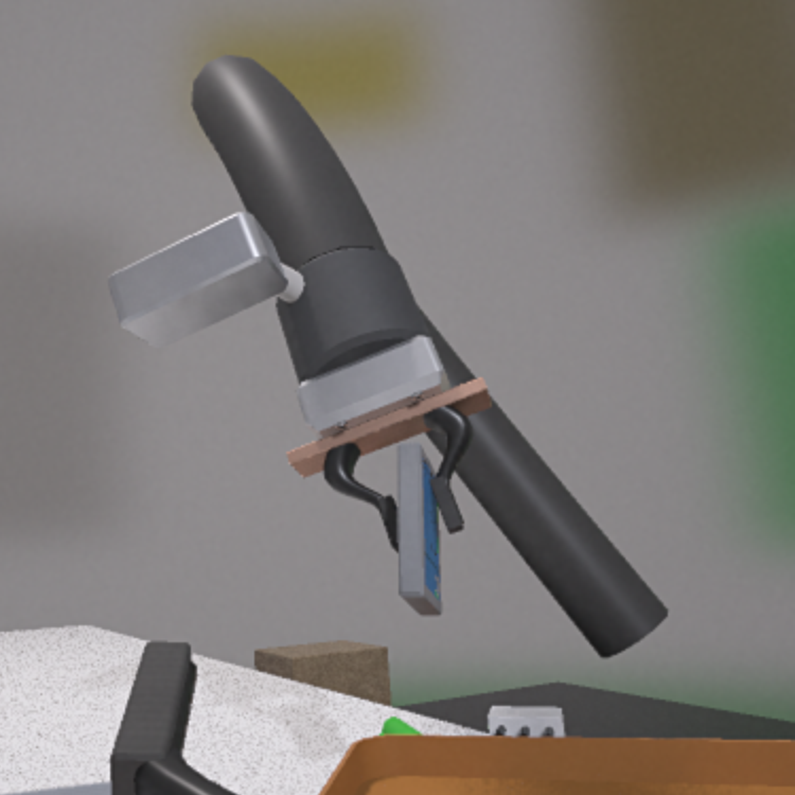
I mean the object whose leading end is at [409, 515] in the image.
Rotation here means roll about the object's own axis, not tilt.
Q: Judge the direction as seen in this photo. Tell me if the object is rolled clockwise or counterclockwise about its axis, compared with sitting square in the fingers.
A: clockwise
